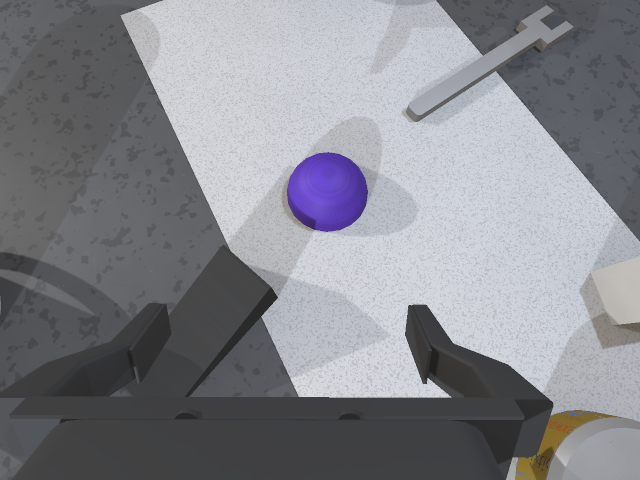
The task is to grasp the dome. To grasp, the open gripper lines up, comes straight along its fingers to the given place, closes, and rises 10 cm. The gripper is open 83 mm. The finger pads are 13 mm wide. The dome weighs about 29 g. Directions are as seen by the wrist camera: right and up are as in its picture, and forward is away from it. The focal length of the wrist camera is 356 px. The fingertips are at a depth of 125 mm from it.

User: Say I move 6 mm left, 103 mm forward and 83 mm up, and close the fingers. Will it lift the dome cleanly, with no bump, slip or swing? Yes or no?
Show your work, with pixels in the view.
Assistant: Open fingertips: (227, 152) and (357, 153)
Their height above the table: 30 mm
Way in: clear.
The fingers overlap it by 2 mm from their tips.
They only catch its edge, so the first finger pushes it aside.
Answer: No

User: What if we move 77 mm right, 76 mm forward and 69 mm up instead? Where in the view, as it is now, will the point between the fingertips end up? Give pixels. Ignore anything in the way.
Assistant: (436, 166)

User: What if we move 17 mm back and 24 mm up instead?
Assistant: (283, 252)
